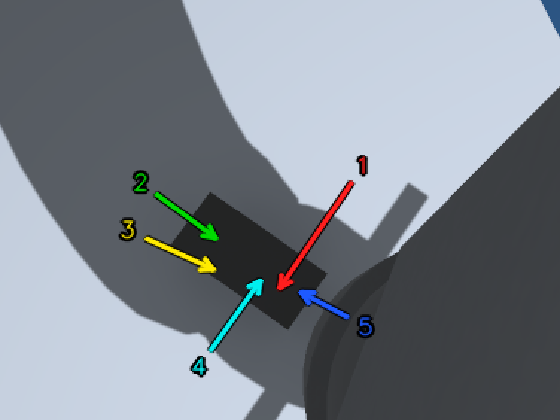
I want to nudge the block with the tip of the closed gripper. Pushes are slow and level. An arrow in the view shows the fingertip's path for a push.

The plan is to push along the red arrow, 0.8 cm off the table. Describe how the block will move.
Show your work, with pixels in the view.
The push goes from [351, 183] to [279, 288].
In the view, it goes mostly down.
The center of mass is at [251, 263].
The push's line passes right of the center of mass.
Pushing down, right of the center of mass, turns it clockwise.
Answer: It slides, and turns clockwise by about 40° (seen from above).
